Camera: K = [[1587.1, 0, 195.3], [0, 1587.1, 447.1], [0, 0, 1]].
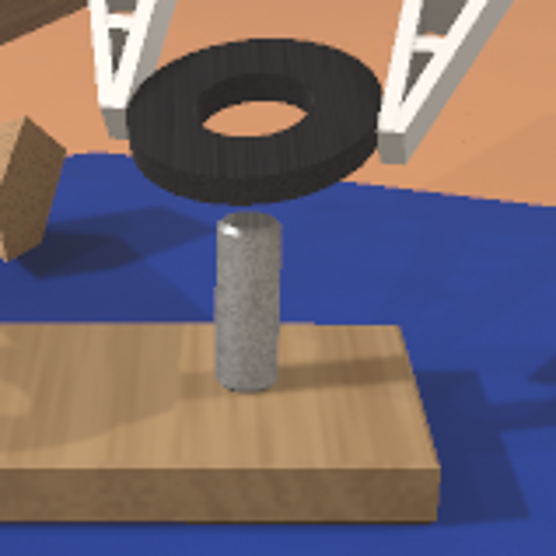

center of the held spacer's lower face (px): [255, 132]
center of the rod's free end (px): [249, 220]
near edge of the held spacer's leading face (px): [258, 206]
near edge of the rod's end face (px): [248, 229]
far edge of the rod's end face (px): [249, 211]
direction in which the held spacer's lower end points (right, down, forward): [0.11, 0.72, 0.69]
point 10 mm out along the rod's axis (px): [250, 152]
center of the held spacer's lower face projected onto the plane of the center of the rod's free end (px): [254, 216]
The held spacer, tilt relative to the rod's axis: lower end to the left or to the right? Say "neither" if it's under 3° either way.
right
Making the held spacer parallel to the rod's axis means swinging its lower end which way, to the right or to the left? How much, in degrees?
5° left
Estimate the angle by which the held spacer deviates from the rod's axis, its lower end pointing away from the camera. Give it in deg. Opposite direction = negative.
16
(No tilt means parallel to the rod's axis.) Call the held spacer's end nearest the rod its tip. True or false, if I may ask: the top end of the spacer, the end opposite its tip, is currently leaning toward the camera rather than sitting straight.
True
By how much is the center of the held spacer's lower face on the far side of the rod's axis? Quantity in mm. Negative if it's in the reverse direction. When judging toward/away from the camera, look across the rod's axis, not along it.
1.7
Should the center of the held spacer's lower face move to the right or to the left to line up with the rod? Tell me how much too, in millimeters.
0.8 mm left
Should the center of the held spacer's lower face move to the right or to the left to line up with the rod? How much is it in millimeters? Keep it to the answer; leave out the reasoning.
0.8 mm left
